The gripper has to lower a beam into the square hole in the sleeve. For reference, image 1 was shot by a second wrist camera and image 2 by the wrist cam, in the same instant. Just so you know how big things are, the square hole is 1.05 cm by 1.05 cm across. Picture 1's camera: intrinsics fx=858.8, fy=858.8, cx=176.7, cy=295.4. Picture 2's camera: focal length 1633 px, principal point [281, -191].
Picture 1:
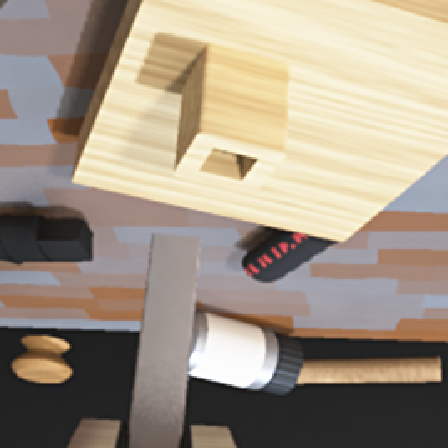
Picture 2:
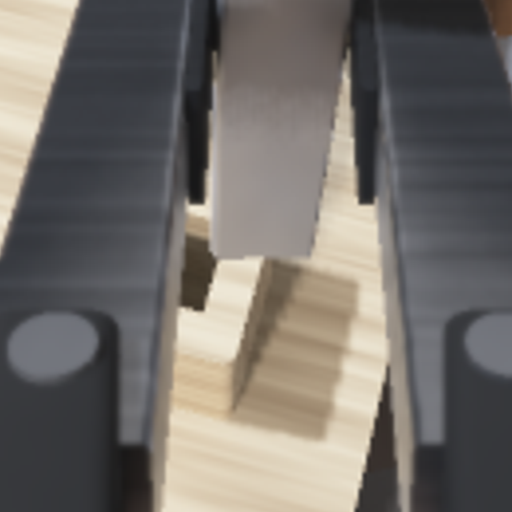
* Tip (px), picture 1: [176, 245]
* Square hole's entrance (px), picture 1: [228, 164]
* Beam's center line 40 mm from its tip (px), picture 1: [155, 435]
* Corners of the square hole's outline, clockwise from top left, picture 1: [213, 147], [259, 158], [241, 181], [198, 170]
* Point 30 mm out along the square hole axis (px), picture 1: [218, 290]
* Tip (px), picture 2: [261, 209]
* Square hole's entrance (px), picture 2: [171, 255]
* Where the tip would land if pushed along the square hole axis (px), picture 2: [256, 285]
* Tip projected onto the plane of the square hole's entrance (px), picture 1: [185, 153]

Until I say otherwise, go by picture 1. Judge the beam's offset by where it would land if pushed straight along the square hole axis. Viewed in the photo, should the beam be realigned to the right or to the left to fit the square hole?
Right

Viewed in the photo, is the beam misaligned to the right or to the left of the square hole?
Left

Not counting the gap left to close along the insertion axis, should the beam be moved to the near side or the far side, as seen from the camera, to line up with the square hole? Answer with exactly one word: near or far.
far

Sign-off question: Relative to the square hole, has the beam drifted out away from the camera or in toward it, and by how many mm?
In toward the camera, 3.5 mm

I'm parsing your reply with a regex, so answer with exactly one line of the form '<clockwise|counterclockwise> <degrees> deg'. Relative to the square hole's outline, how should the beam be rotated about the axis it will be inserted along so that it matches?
clockwise 16 deg

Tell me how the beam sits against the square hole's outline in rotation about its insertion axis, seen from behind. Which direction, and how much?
Counterclockwise, 16 degrees

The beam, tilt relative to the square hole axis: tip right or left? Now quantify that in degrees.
Right, 1 deg
